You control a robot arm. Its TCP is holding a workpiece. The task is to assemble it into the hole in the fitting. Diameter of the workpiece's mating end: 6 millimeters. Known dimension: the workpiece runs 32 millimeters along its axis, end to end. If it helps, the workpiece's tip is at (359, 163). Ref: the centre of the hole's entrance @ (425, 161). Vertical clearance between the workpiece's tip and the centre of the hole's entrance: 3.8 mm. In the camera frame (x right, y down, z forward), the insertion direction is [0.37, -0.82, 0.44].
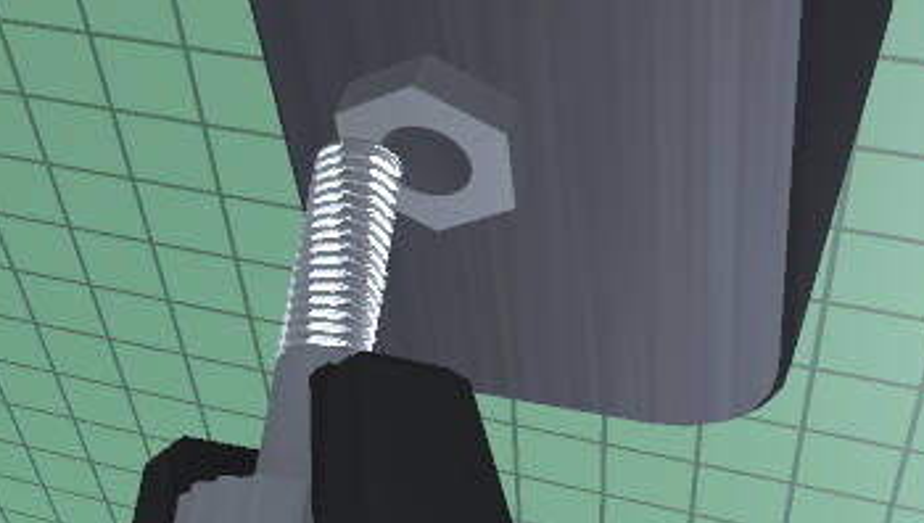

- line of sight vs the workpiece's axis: 57.0 deg
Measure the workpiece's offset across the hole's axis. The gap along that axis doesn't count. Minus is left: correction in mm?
4.0 mm
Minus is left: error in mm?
-4.0 mm
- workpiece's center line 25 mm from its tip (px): (296, 508)
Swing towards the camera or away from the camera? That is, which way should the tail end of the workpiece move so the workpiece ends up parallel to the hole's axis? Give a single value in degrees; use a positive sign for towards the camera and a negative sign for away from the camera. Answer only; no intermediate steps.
5.4
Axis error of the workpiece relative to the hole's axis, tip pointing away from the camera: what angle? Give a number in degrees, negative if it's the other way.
-5.4
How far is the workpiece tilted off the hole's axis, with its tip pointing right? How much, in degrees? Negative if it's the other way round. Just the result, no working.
-11.8
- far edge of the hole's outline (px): (411, 190)
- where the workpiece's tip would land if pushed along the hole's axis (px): (377, 122)
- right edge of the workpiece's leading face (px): (402, 173)
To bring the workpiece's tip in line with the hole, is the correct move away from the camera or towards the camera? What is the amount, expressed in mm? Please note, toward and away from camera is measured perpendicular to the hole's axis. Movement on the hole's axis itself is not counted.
away, 1.8 mm
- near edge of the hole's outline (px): (438, 132)
